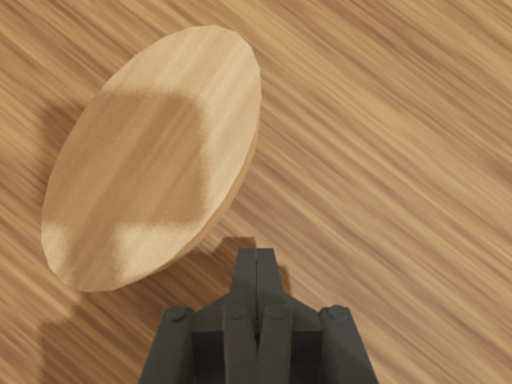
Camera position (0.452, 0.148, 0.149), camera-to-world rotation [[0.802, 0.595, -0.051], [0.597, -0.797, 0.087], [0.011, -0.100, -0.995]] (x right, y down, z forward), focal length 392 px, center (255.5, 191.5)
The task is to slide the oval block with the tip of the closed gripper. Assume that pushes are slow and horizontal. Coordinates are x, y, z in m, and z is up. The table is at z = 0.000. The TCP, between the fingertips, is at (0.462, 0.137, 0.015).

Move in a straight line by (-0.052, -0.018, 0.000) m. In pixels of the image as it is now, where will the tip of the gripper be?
(100, 225)

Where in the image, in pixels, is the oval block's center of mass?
(164, 162)

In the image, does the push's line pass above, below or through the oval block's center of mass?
Below it

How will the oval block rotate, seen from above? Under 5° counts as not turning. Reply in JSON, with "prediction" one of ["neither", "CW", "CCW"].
{"prediction": "CW"}
